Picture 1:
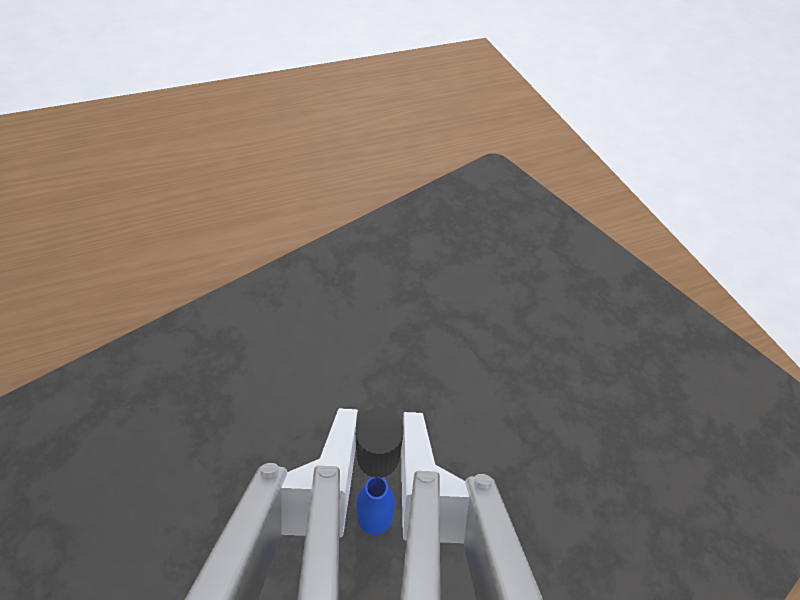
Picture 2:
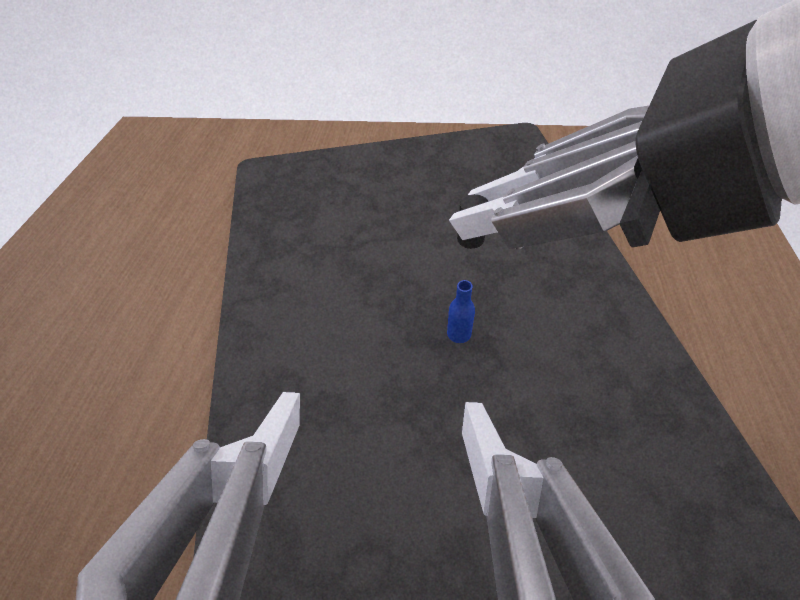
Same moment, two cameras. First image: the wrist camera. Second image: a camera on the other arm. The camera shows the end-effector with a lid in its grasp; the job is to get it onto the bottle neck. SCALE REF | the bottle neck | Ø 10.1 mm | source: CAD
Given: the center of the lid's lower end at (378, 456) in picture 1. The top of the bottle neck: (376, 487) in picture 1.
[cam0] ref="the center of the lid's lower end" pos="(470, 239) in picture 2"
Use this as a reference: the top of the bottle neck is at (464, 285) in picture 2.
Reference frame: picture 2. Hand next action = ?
It's lined up and straight, so guide it straight on.
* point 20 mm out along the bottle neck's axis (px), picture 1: (377, 474)
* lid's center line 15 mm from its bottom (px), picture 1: (379, 442)
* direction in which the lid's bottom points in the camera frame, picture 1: [-0.05, 0.58, 0.81]
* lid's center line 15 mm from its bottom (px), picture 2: (472, 219)
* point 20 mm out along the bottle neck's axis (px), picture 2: (467, 265)
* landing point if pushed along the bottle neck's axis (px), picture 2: (465, 285)
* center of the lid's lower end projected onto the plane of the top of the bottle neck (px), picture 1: (376, 487)
